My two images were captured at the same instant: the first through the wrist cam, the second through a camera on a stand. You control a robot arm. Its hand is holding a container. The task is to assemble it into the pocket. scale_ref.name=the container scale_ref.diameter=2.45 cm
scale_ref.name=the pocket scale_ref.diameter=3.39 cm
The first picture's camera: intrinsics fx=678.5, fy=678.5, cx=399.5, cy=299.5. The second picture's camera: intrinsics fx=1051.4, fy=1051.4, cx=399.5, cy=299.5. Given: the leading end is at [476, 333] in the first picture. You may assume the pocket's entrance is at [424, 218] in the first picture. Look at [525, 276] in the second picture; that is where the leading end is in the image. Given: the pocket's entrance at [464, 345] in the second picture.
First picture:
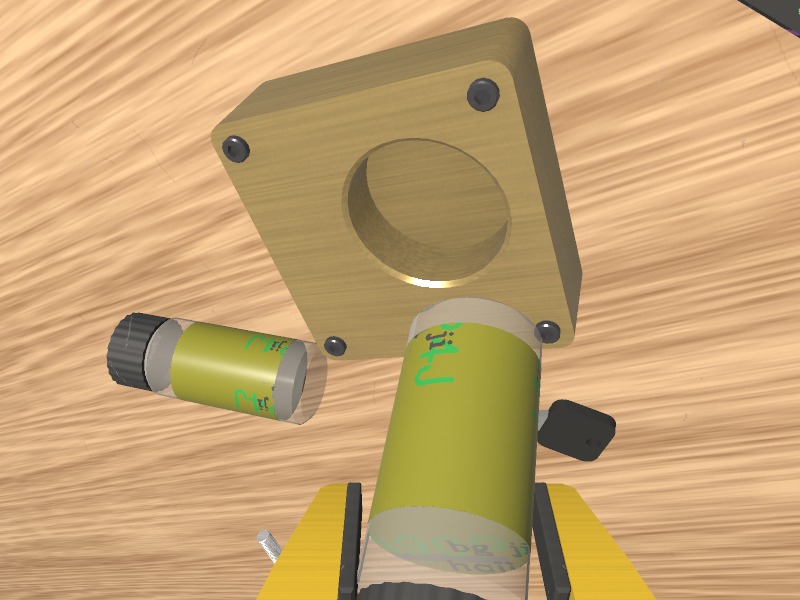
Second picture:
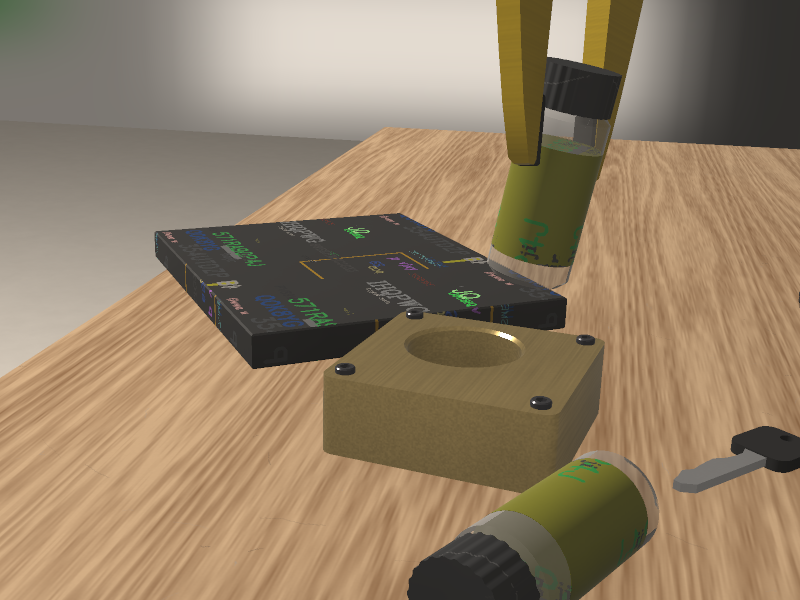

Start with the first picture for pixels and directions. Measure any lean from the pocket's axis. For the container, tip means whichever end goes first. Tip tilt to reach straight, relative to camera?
8° away from the camera.
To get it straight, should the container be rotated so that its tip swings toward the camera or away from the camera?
Away from the camera
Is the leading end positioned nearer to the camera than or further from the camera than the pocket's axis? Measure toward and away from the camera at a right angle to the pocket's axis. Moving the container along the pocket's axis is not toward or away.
further
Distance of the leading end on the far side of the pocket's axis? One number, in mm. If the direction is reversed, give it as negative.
6
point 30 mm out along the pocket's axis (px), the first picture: [381, 312]
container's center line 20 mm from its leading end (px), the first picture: [463, 425]
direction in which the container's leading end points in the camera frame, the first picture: [0.18, -0.75, 0.64]
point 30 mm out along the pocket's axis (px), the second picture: [469, 247]
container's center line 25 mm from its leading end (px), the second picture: [547, 195]
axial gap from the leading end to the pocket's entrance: 20 mm
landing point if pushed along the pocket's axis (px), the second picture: [521, 341]
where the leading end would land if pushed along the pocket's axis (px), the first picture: [494, 268]
